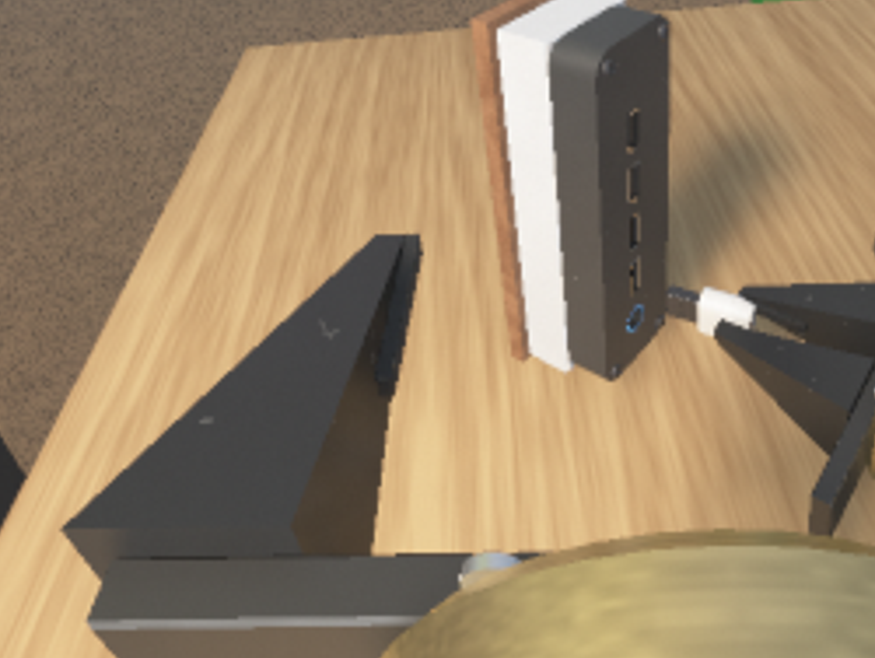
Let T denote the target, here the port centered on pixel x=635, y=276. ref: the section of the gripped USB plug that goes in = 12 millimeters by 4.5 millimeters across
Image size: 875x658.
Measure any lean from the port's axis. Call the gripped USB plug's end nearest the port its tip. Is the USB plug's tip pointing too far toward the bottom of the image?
Yes

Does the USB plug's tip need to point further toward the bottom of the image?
No

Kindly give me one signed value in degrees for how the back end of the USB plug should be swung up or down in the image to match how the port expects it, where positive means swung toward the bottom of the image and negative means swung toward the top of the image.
+7°

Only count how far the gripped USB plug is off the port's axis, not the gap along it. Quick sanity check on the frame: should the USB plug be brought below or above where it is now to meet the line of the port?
Above

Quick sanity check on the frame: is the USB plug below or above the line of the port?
Below

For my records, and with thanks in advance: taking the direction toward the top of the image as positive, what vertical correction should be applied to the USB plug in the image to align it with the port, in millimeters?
+2.9 mm
